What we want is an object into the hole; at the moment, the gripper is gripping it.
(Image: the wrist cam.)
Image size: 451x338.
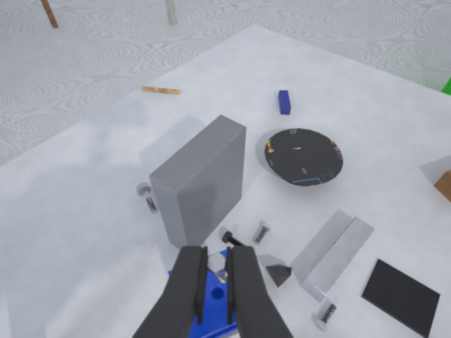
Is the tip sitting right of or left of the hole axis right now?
Right
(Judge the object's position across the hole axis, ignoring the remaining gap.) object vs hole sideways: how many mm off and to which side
2.8 mm, right
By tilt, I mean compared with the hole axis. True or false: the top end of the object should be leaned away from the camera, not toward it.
True
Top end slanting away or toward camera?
toward
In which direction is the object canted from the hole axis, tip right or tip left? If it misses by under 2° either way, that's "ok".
Right
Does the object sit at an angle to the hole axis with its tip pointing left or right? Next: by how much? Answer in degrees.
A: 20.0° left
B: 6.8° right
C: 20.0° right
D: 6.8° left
B
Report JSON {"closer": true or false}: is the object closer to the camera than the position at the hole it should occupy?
{"closer": false}
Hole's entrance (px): [217, 292]
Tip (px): [222, 277]
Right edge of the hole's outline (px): [223, 291]
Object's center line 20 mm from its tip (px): [216, 263]
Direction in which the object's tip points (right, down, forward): [0.11, 0.57, 0.81]
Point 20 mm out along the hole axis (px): [216, 277]
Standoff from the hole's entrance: 15.7 mm
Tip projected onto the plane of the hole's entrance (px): [223, 289]
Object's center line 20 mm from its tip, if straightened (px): [222, 259]
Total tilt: 8.3°
